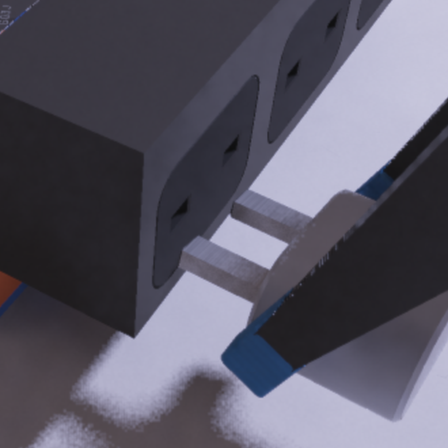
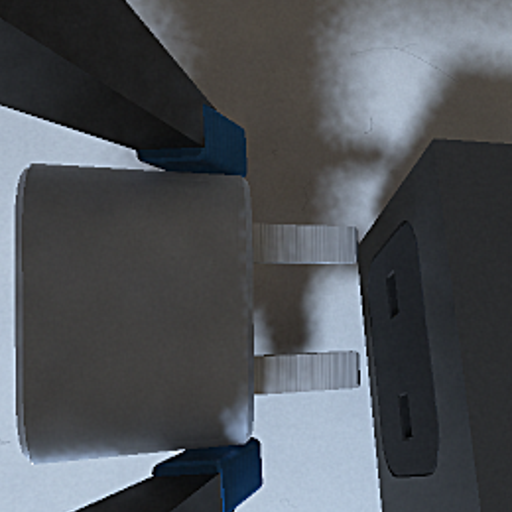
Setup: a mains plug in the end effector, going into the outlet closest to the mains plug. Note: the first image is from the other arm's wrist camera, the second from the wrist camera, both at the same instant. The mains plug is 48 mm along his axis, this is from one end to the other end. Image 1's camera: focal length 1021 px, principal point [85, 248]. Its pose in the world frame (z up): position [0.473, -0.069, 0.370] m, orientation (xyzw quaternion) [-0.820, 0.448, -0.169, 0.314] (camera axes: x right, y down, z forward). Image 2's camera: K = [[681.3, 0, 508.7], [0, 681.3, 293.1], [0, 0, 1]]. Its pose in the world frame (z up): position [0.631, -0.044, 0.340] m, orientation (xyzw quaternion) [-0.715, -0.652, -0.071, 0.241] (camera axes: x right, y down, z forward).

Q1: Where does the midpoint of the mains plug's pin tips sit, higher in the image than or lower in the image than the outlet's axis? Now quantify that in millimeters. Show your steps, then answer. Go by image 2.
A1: Tip at [356, 307], outlet at [398, 354]
Gap along the axis ≈ 6.4 mm
Pushed straight in, it lands at [391, 305]
Its miss has a component of 48.9 px up in the image
Scale that way ≈ 5.54 px/mm
Offset = 48.9 / 5.54 = 8.8 mm
Answer: higher, 8.8 mm
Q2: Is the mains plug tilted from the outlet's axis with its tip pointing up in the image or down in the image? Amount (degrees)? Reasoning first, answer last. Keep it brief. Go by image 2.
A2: Tip at [356, 307]
30 mm back along its center line: [169, 310]
If it were straight, that would be at [169, 315]
The difference has a component of 4.5 px up in the image
At about 6.27 px/mm, that's 4.5 / 6.27 = 0.7 mm
Its back end leans asin(0.7 / 30) = 1° that way, so its tip points down in the image
Answer: down, 1 degree
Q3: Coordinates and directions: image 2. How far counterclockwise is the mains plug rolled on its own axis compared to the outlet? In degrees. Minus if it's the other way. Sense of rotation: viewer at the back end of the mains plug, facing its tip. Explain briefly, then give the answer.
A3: Across its tip, its midline runs from [355, 228] to [358, 386]
Matched to the outlet, that would run from [351, 232] to [362, 386]
So it's rolled about 13° clockwise
Answer: -13
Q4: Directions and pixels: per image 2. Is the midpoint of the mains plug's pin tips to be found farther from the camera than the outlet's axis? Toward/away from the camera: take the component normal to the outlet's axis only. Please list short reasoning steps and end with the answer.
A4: Image 2: tip at [356, 307], outlet at [398, 354]
Image 1: tip at [212, 225], outlet at [206, 182]
Let g be the gap along the axis, d the offset away from image 2's camera, and s the offset downward in image 2
s ≈ -8.8 mm
In image 2 it looks 6.8 mm out along the axis: 0.96 g + 0.28 d + 0.01 s = 6.8
In image 1 it looks 7.3 mm across the axis (down is positive): 0.81 d - 0.58 s = 7.3
Solving: g = 6.4 mm, d = 2.7 mm
Answer: yes
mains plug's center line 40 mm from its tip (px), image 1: [402, 314]
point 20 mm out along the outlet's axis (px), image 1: [295, 220]
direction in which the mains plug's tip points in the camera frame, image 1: [-0.83, -0.42, 0.38]
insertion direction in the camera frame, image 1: [-0.84, -0.40, 0.36]
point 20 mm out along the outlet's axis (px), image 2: [281, 363]
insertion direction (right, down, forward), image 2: [0.90, -0.03, 0.44]
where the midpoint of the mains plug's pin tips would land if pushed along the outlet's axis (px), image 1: [184, 212]
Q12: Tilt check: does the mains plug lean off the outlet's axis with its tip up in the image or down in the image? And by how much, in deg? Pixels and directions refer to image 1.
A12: up, 1 degree
